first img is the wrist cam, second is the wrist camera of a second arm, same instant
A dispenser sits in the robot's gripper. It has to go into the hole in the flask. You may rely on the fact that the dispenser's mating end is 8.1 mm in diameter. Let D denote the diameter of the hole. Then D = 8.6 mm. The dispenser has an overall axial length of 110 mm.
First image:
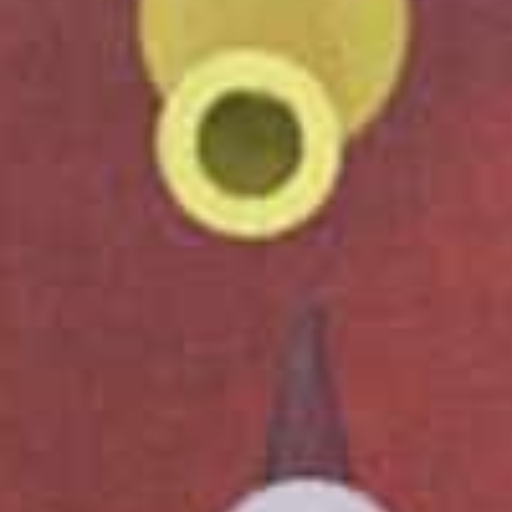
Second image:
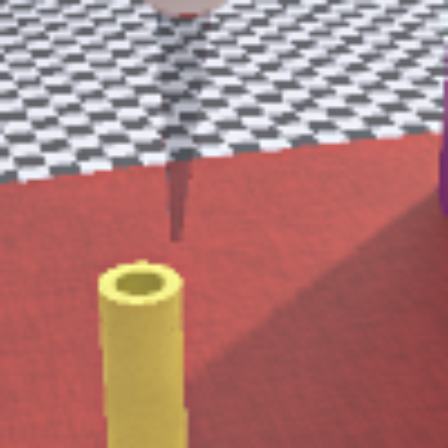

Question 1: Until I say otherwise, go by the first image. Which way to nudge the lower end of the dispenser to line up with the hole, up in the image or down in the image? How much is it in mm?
up, 9.5 mm
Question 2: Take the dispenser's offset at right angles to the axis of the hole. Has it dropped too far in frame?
Yes
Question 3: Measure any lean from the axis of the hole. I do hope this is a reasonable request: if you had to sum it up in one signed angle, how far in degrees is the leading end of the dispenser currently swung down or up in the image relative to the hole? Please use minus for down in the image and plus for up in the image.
+8.3°
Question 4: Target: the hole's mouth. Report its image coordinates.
(249, 144)
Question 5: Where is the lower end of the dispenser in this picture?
(307, 308)
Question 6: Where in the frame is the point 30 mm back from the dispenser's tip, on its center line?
(307, 485)
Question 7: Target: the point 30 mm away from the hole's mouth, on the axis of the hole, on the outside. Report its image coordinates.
(231, 232)
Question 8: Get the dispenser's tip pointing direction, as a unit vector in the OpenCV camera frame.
[0.00, -0.59, 0.81]
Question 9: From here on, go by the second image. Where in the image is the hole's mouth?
(139, 282)
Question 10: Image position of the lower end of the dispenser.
(176, 238)
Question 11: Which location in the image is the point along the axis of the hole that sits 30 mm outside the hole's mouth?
(133, 115)
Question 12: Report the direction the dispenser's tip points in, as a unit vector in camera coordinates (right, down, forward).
[-0.06, 0.76, 0.64]
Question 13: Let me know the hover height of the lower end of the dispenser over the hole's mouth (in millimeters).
12.5 mm
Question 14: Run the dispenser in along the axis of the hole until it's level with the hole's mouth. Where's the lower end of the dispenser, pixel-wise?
(177, 307)
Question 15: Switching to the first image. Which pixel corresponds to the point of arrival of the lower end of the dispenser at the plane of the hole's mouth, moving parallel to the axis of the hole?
(310, 268)
